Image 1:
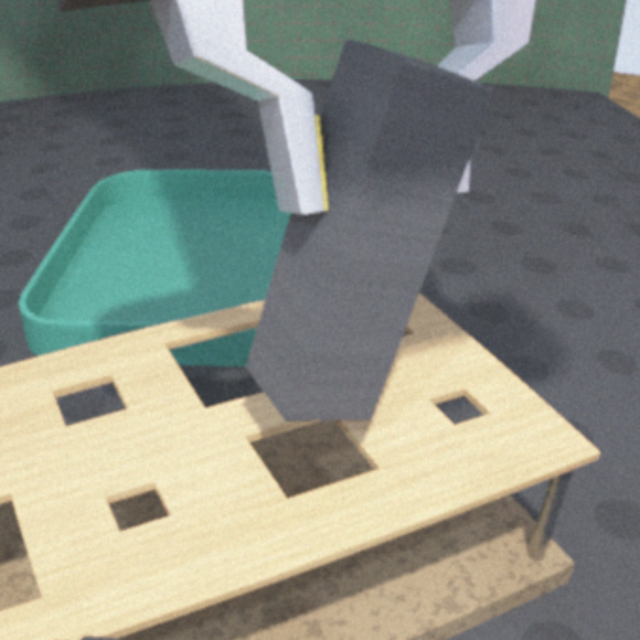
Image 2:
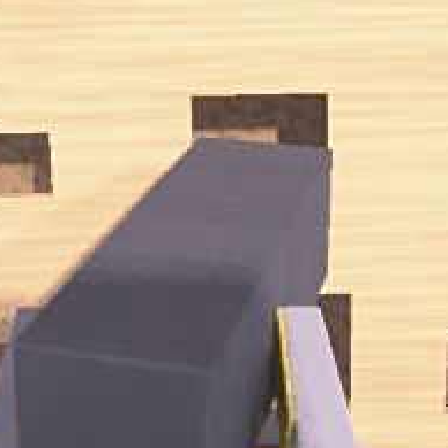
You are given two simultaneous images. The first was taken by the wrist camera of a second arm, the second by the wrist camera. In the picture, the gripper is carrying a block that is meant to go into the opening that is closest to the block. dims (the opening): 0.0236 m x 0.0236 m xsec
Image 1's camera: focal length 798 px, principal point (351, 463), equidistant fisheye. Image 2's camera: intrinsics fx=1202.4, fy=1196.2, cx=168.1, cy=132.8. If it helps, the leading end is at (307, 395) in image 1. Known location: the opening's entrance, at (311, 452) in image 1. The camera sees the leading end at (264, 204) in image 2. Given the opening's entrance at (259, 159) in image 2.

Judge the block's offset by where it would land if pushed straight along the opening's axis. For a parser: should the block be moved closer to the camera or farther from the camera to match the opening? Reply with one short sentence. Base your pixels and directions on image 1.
It should be moved closer to the camera.
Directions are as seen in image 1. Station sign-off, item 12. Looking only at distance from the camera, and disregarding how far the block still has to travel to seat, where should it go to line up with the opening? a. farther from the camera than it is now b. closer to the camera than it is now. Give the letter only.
b
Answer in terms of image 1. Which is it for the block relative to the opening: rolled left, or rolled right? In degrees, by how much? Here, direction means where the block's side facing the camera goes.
left, 1 deg
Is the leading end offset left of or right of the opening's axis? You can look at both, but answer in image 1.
left
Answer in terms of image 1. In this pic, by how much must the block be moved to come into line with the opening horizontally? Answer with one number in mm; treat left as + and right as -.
-1.3 mm
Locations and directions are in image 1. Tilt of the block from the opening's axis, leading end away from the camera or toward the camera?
toward
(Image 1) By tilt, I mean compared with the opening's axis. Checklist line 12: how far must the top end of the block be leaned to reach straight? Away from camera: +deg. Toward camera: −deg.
-9°
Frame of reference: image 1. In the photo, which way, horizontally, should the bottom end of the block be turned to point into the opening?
Right
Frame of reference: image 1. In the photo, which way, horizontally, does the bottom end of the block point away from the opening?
Left
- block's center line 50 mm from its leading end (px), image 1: (377, 184)
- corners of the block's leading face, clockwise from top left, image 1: (248, 370), (326, 372), (367, 420), (285, 421)
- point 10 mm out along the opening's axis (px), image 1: (312, 418)
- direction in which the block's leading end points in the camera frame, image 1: [-0.30, 0.80, 0.51]
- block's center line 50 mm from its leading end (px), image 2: (179, 339)
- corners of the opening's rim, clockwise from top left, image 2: (190, 95), (328, 92), (326, 221), (193, 224)
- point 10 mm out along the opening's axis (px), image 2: (264, 177)
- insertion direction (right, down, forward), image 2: [0.00, -0.28, 0.96]
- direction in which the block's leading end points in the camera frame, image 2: [0.29, -0.29, 0.91]
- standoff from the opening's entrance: 14.0 mm
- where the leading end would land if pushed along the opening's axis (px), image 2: (258, 177)
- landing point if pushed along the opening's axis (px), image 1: (305, 443)
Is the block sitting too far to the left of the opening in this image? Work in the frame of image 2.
Yes
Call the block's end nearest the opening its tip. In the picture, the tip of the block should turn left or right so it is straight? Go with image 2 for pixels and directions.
left
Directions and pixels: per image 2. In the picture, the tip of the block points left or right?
right
